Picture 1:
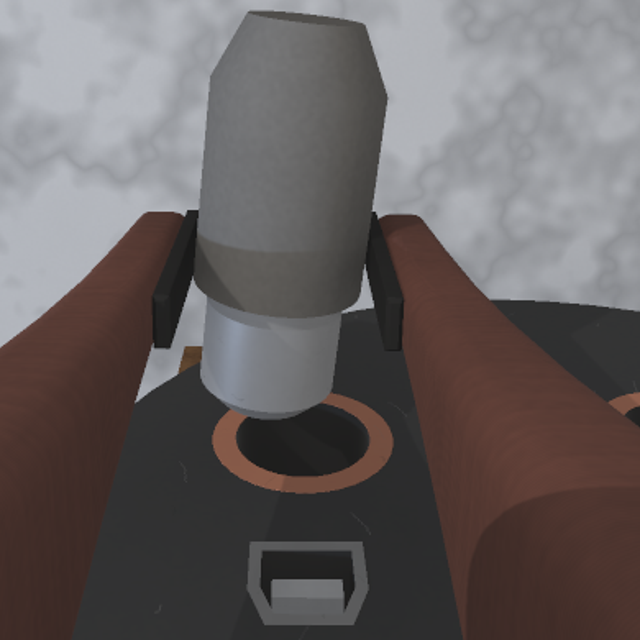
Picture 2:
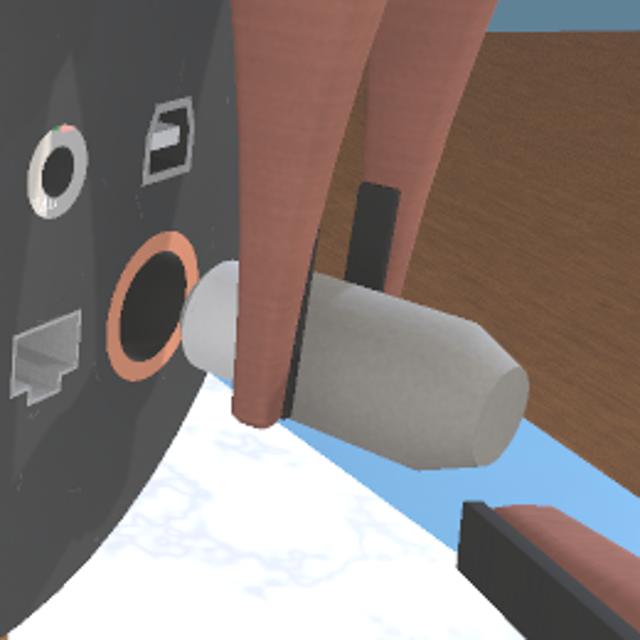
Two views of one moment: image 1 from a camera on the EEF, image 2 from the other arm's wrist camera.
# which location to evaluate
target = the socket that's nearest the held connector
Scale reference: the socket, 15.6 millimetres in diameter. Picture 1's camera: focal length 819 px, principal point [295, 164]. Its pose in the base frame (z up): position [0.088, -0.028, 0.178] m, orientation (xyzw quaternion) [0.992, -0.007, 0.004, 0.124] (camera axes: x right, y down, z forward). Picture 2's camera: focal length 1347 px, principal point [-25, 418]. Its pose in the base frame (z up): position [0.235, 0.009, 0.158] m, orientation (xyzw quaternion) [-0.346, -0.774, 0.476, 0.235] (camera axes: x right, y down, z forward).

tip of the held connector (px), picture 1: [264, 393]
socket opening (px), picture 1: [302, 436]
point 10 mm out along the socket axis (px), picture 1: [304, 357]
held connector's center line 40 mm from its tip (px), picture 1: [303, 46]
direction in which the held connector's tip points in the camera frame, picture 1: [-0.11, 0.96, 0.25]
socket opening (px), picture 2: [153, 307]
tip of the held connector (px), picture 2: [205, 310]
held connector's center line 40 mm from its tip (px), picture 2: [477, 409]
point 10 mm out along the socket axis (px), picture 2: [216, 327]
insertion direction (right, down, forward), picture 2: [-0.74, -0.32, 0.59]
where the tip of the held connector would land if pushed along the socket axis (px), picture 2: [172, 299]
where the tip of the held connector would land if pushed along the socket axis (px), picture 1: [264, 435]

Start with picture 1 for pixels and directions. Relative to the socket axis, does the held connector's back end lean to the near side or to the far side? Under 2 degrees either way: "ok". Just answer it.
ok

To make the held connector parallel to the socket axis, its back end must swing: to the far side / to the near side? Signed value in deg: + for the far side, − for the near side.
0
